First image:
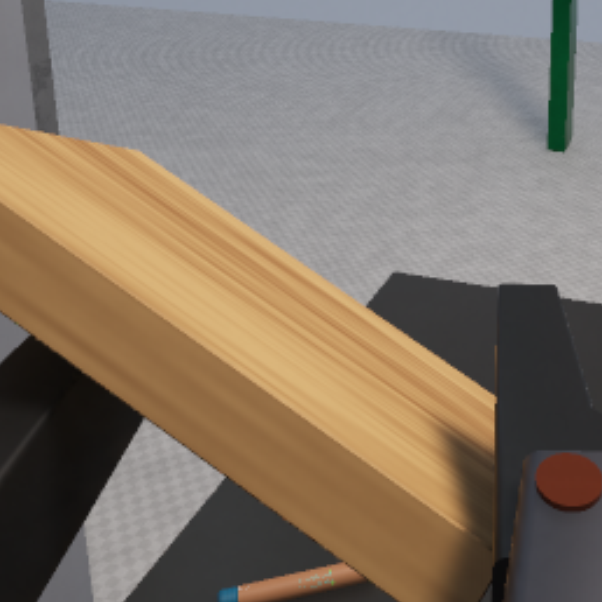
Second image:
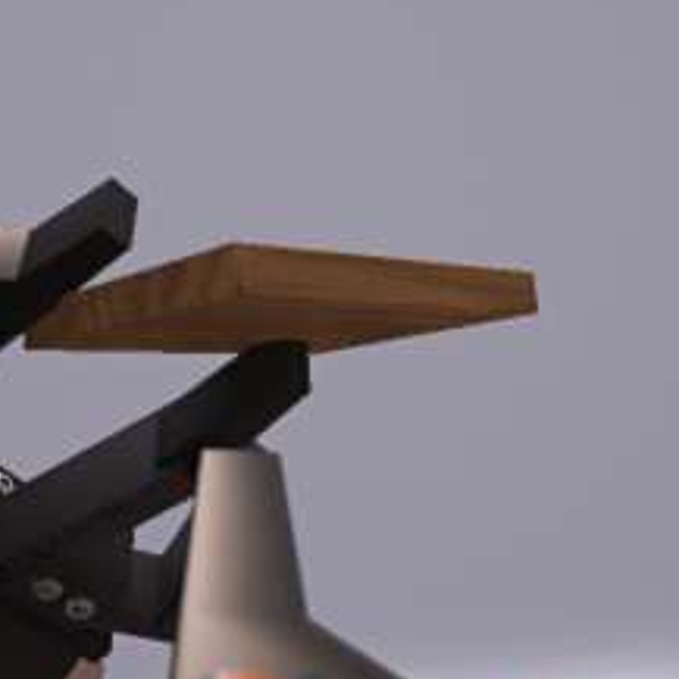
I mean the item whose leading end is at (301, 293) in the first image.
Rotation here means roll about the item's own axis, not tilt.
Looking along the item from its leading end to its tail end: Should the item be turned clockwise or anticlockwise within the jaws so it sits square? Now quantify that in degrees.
Clockwise, 32°

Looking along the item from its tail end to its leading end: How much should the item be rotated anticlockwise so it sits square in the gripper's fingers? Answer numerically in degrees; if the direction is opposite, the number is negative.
32

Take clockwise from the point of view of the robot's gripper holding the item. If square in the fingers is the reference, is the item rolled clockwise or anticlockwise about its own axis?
Clockwise
